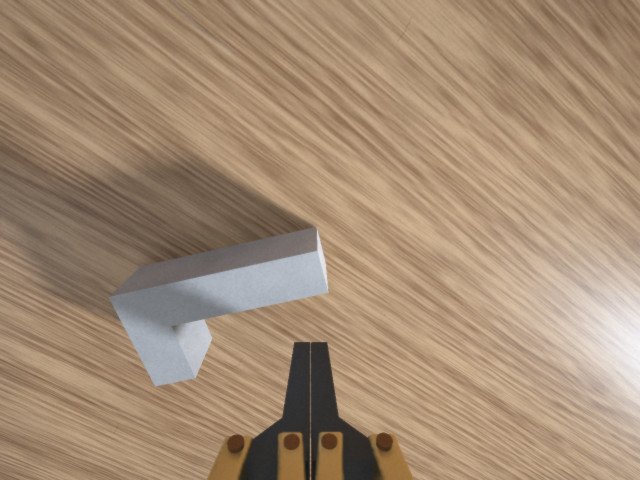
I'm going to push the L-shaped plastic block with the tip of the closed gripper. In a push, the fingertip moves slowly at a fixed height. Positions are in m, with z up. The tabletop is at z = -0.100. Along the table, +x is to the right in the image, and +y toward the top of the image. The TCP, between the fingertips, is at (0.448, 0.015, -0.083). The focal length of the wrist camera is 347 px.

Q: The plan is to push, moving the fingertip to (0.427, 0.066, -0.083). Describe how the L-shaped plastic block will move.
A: It slides, and turns counterclockwise by about 40° (seen from above).

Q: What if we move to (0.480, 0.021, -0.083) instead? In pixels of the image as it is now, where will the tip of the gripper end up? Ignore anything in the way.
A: (391, 344)
